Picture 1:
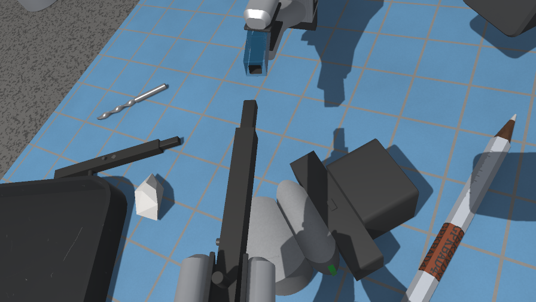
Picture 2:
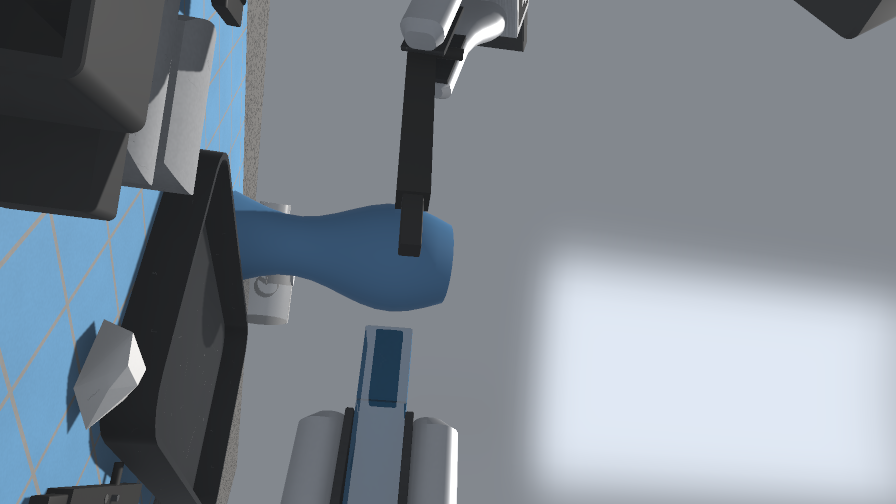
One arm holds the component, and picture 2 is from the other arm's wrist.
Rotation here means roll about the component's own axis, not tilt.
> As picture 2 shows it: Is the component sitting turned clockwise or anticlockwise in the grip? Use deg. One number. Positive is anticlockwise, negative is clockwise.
-13

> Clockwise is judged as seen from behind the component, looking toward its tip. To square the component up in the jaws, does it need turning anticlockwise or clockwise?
clockwise
